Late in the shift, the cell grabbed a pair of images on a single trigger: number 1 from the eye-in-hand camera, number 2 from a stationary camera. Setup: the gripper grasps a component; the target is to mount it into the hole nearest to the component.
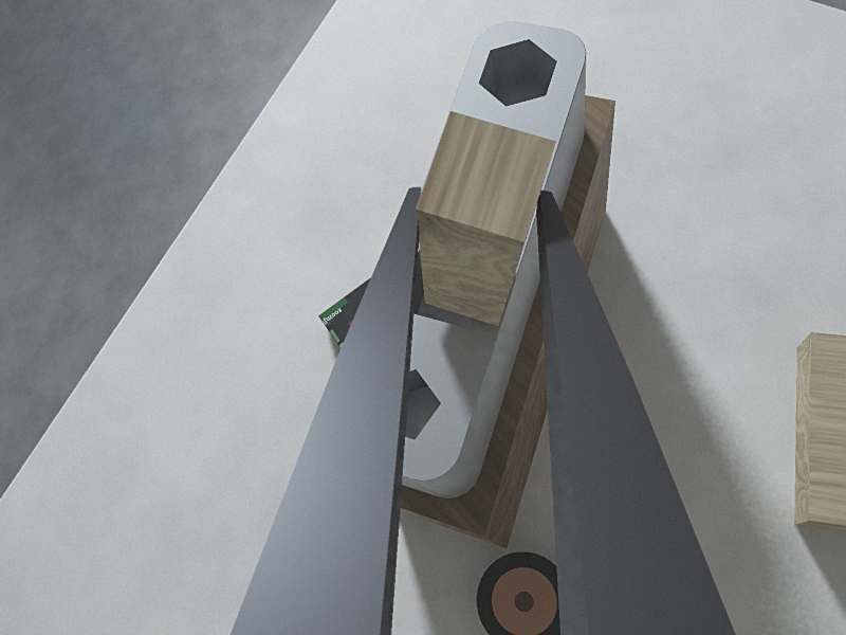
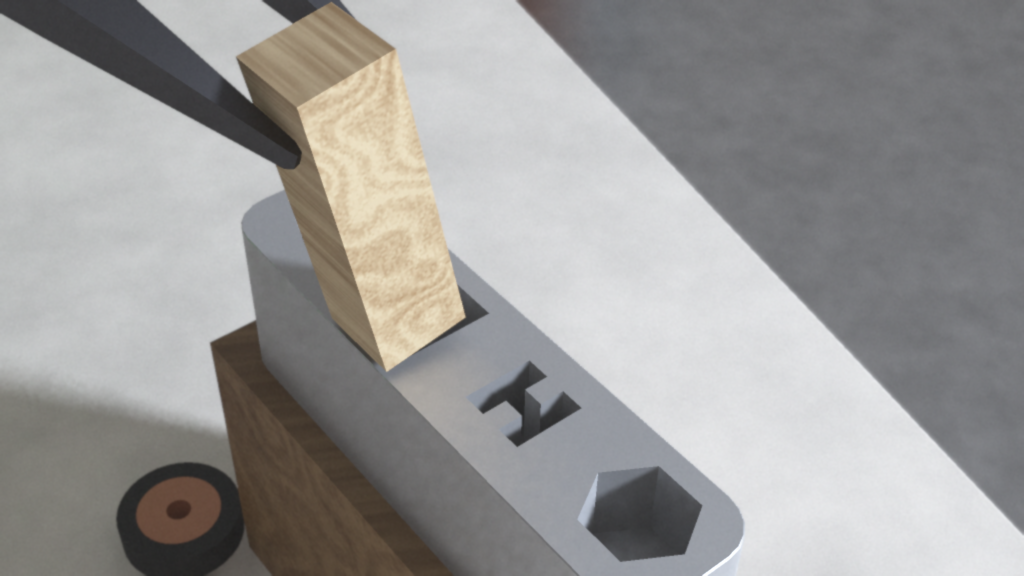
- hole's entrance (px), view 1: (444, 284)
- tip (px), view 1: (473, 279)
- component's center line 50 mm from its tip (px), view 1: (480, 221)
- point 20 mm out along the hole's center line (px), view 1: (434, 259)
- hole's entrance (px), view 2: (422, 307)
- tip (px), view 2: (398, 318)
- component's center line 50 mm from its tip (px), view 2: (347, 157)
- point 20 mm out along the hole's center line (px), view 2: (419, 243)
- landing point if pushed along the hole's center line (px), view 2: (398, 329)
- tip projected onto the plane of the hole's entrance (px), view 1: (474, 283)

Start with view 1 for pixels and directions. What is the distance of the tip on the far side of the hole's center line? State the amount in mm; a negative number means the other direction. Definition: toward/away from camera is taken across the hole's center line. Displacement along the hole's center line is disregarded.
-3

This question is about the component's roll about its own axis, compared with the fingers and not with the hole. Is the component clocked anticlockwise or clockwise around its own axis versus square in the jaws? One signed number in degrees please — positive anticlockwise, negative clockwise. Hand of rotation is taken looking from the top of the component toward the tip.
-16

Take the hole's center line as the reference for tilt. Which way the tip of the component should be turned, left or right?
It should be turned to the right.

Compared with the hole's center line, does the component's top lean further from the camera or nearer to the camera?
nearer

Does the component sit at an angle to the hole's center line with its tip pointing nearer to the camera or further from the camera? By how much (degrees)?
further, 8°
